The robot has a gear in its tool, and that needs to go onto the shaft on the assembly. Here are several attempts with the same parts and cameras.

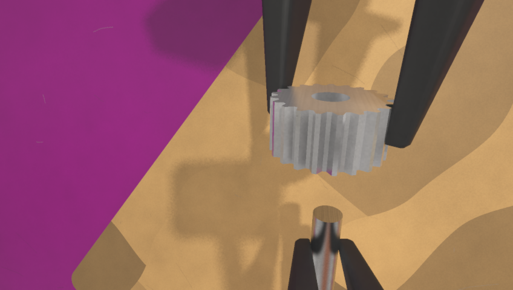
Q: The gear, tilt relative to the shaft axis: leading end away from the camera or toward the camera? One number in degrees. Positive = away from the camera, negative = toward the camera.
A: 0
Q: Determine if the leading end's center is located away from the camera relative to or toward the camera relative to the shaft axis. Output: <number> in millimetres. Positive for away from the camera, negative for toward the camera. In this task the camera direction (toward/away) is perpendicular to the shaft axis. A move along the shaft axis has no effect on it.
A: -6.7

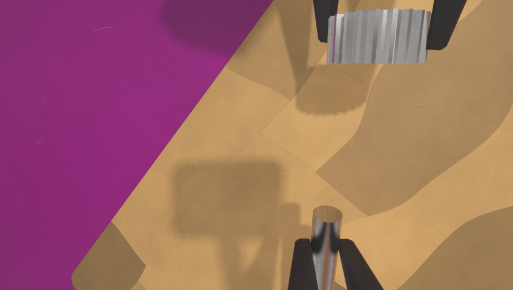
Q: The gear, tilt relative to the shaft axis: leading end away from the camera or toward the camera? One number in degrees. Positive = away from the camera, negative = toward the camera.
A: -8
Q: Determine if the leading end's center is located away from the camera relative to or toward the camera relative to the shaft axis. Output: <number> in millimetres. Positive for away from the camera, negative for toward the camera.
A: 31.9

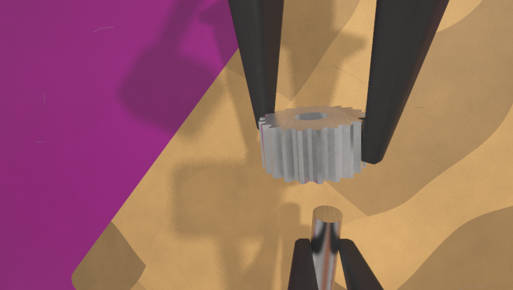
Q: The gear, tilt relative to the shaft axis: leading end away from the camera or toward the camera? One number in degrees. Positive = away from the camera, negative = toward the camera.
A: -4
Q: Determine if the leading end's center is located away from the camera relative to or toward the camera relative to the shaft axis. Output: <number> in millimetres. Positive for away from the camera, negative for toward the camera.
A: 1.5

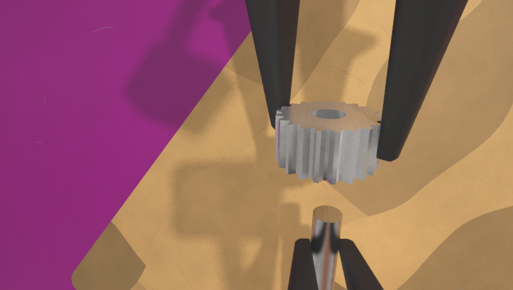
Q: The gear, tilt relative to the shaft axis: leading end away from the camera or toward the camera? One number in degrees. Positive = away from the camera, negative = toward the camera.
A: 0
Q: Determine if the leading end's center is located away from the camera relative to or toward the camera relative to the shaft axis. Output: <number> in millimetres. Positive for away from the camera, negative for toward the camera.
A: 3.6

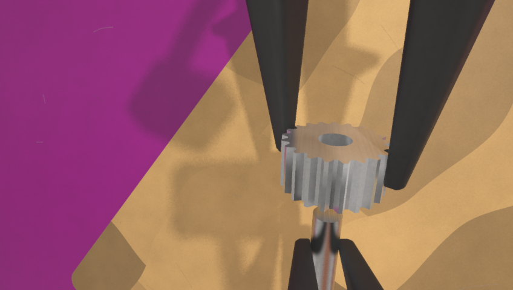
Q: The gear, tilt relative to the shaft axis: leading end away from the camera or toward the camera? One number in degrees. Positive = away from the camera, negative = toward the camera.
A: 0
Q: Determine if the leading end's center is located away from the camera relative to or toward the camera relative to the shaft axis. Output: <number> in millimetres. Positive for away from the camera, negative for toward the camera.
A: 0.0

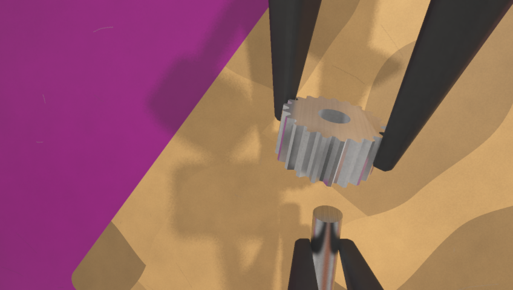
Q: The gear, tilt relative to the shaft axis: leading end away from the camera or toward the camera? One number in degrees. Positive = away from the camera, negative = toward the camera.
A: 5
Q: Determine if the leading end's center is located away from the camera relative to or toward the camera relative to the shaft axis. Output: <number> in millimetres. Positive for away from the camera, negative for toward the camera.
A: 8.1

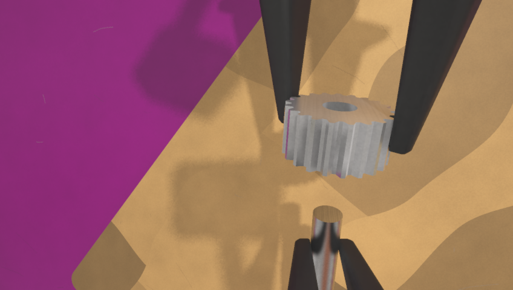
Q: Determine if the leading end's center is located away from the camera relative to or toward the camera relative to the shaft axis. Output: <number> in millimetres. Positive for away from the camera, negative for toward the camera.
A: 2.7

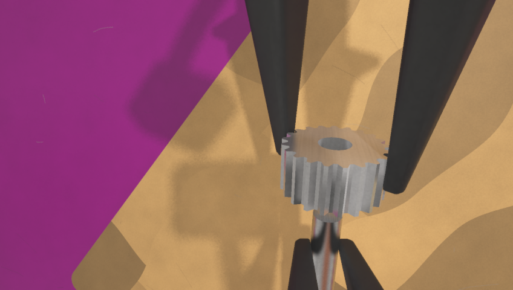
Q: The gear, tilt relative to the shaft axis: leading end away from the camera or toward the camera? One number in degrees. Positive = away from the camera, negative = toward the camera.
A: 0
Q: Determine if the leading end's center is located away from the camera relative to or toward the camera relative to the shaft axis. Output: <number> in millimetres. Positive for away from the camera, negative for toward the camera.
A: 0.0
